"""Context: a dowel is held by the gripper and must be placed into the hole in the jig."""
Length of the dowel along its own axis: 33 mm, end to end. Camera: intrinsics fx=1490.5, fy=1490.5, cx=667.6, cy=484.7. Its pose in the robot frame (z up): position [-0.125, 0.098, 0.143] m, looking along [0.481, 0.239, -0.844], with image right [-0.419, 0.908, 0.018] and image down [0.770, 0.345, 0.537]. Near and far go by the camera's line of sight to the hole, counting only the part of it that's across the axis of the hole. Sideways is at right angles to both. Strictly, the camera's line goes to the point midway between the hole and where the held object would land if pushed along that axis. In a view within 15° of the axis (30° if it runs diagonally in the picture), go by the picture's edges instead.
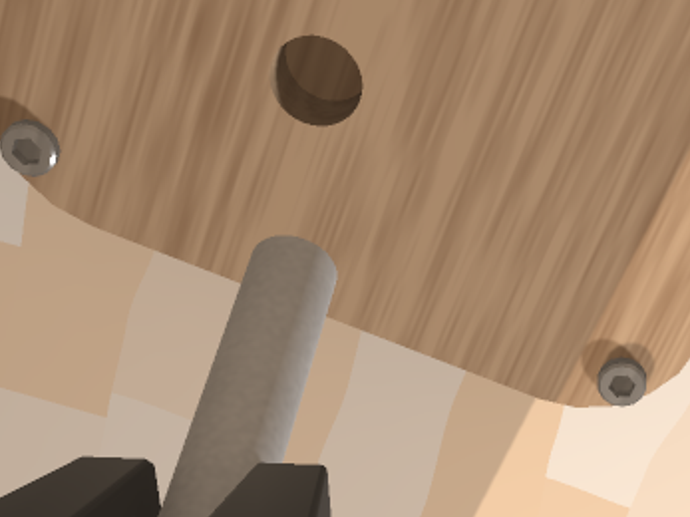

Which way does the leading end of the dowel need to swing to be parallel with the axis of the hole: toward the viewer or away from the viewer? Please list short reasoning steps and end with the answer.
Leading end at [295, 264]
20 mm back along its center line: [236, 444]
If it were straight, that would be at [241, 379]
The difference has a component of 69.1 px away from the viewer
At about 11.48 px/mm, that's 69.1 / 11.48 = 6.0 mm
Its tail end leans asin(6.0 / 20) = 17° that way, so its leading end points toward the viewer
Answer: Away
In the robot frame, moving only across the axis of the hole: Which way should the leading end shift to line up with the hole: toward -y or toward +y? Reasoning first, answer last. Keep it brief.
Move to the right ≈ -5.4 mm, along [0.13, 0.99, 0.00]
Move away from the viewer ≈ -8.9 mm, along [0.99, -0.13, 0.00]
y: -5.4 × 0.99 + -8.9 × -0.13 = -4.2 mm
Answer: -y
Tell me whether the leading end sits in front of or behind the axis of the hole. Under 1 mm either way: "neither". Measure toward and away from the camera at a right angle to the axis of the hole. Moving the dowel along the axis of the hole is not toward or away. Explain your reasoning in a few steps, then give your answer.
Leading end at [295, 264], hole at [316, 81]
Gap along the axis ≈ 16.3 mm
Pushed straight in, it lands at [329, 192]
Its miss has a component of 90.7 px away from the viewer
Scale that way ≈ 10.22 px/mm
Offset = 90.7 / 10.22 = 8.9 mm
Answer: Behind
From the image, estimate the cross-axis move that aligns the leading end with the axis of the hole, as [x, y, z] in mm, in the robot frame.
[-9.5, -4.3, 0.0]
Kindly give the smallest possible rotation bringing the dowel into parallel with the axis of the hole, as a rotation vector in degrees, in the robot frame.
[3, -18, 0]
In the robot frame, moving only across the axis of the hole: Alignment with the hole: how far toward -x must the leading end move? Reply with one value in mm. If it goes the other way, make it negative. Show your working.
Move to the right ≈ -5.4 mm, along [0.13, 0.99, 0.00]
Move away from the viewer ≈ -8.9 mm, along [0.99, -0.13, 0.00]
x: -5.4 × 0.13 + -8.9 × 0.99 = -9.5 mm
Answer: +9.5
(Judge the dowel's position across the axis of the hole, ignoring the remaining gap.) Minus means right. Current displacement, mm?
-5.4 mm
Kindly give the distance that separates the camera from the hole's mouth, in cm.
14.1 cm
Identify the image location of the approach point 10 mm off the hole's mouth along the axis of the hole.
[294, 118]
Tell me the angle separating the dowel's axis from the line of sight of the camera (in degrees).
45°
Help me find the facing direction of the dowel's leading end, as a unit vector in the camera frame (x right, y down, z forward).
[0.06, -0.77, 0.64]
